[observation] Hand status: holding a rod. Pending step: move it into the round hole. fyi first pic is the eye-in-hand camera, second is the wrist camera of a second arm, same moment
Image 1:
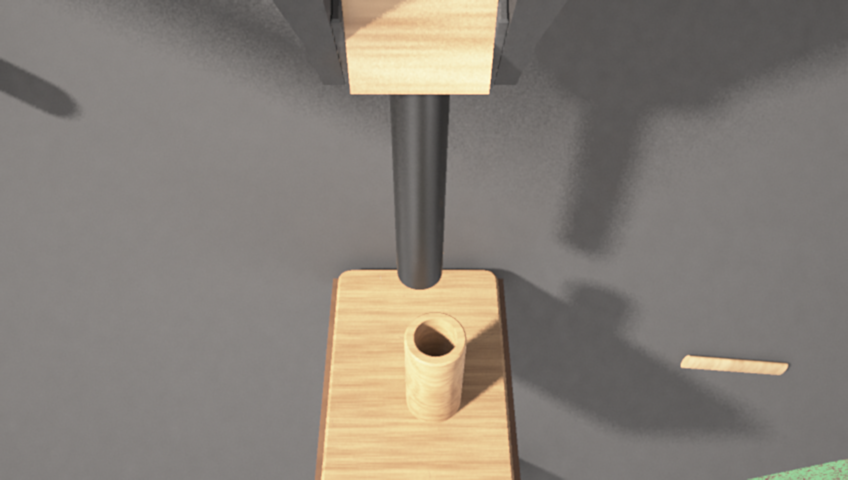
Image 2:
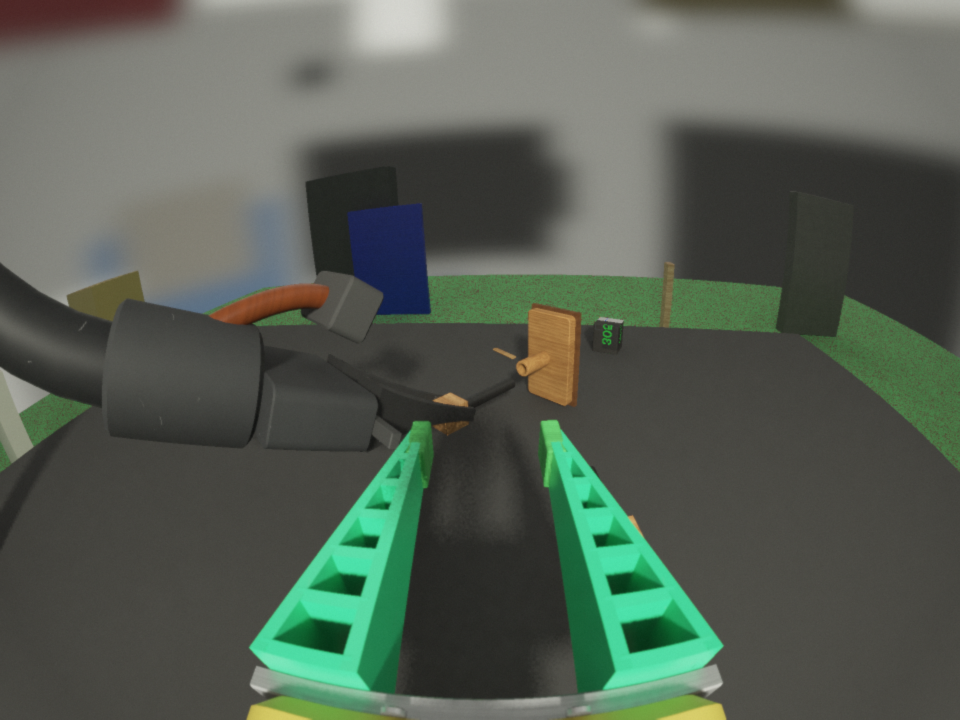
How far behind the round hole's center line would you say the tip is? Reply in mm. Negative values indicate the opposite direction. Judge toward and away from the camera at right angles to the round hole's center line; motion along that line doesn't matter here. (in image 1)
6
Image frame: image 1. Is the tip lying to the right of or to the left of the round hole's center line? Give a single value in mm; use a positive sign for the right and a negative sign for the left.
-4
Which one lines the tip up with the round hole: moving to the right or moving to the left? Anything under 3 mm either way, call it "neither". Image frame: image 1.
Right
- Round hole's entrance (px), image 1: (435, 337)
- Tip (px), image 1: (419, 271)
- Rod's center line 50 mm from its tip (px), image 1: (419, 94)
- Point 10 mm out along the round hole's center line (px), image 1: (436, 314)
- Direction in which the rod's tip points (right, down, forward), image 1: [0.00, 0.62, 0.79]
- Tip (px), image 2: (511, 382)
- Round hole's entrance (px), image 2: (522, 368)
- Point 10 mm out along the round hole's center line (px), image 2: (514, 372)
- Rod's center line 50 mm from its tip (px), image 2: (468, 404)
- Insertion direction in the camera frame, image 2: [0.73, -0.30, 0.61]
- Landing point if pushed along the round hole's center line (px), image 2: (525, 375)
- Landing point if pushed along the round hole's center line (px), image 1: (419, 317)
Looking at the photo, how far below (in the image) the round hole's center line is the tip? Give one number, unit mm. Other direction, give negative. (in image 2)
7
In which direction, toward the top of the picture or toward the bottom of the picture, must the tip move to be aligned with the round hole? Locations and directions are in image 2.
Up
